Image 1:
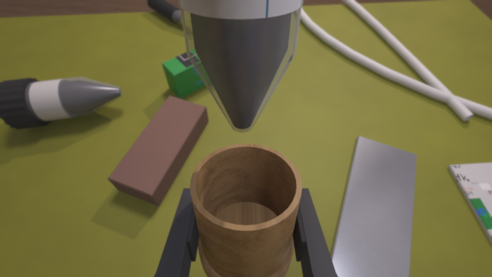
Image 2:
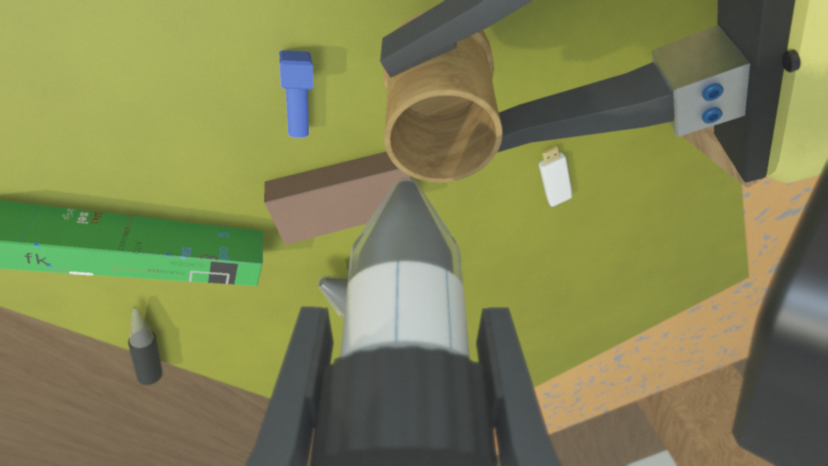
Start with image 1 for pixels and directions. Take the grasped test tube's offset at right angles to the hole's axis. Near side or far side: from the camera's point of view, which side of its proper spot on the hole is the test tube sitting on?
Far side
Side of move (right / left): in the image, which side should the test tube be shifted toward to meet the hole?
Right
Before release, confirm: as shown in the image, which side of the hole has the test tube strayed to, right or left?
Left
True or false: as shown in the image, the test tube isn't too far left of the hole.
False
